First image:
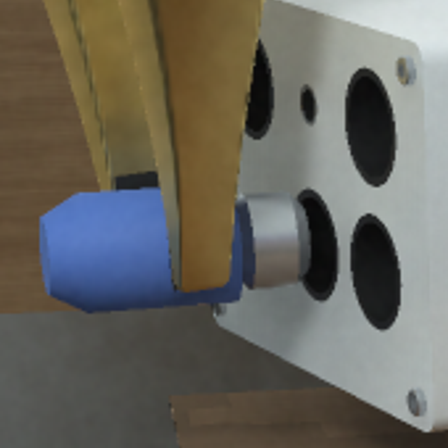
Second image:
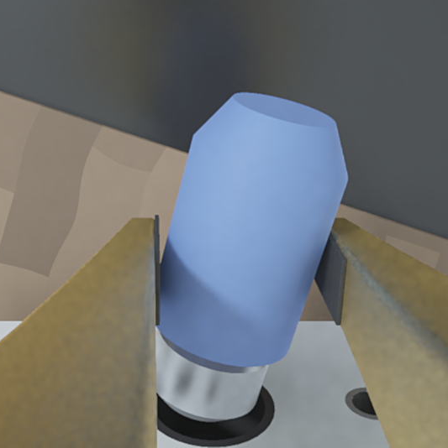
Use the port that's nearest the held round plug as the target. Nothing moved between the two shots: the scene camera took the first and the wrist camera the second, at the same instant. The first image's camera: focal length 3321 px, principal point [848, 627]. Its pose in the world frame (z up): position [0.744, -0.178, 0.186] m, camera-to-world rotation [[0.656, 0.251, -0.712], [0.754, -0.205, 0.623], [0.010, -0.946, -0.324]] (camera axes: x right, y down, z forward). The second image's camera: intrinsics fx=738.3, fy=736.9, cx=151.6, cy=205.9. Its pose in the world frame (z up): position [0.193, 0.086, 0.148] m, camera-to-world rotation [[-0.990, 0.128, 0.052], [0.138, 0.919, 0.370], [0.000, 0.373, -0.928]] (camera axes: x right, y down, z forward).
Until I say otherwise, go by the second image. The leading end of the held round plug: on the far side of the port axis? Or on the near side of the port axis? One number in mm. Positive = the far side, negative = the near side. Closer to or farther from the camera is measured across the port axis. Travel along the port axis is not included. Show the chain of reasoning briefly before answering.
The second image: tip at [197, 395], port at [208, 403]
The first image: tip at [303, 237], port at [314, 245]
Let g be the gap along the axis, d the offset away from the second image's camera, and s the offset to the right in the second image
s ≈ -1.9 mm
In the second image it looks 1.1 mm out along the axis: 0.8 g + 0.6 d + 0.01 s = 1.1
In the first image it looks -1.6 mm across the axis (down is positive): 0.95 d - 0.31 s = -1.6
Solving: g = 3.1 mm, d = -2.3 mm
So: -2.3
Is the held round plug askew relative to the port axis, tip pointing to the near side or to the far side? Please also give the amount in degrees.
Near side, 1°
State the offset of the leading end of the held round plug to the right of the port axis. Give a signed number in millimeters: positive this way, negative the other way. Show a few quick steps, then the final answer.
Tip at [197, 395], port at [208, 403]
Gap along the axis ≈ 3.2 mm
Pushed straight in, it lands at [197, 411]
Its miss has a component of 11.2 px left
Scale that way ≈ 5.99 px/mm
Offset = 11.2 / 5.99 = 1.9 mm
So: -1.9
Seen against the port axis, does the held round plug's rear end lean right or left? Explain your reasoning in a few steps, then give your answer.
Tip at [197, 395]
30 mm back along its center line: [246, 233]
If it were straight, that would be at [202, 228]
The difference has a component of 44.6 px right
At about 6.71 px/mm, that's 44.6 / 6.71 = 6.6 mm
Its rear end leans asin(6.6 / 30) = 13° that way, so its tip points left
So: Right
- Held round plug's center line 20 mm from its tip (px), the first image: [200, 245]
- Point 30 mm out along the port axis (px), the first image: [170, 262]
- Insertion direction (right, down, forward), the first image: [0.84, -0.17, 0.52]
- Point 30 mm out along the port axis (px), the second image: [214, 242]
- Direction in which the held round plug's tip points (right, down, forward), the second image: [-0.22, 0.91, 0.36]
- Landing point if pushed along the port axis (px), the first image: [318, 236]
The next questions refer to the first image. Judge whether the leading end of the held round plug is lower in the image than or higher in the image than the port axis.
Higher
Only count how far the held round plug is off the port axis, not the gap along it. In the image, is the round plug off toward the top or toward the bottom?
Top
